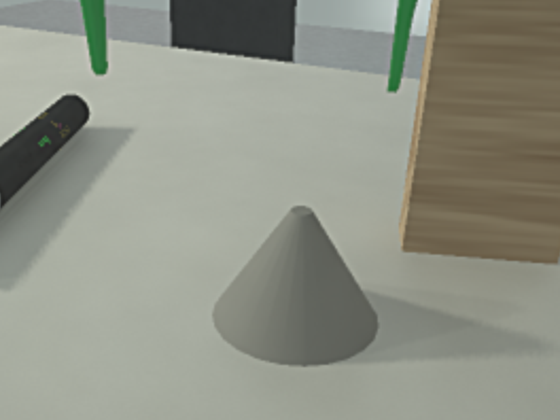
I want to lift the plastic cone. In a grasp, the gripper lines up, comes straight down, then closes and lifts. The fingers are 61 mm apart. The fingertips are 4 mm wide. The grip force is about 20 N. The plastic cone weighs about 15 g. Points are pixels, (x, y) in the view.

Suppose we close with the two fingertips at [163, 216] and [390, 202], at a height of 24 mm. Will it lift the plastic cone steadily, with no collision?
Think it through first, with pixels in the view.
Way in: clear.
Between the pads: nothing. They close 6 mm to the side of it.
Answer: No
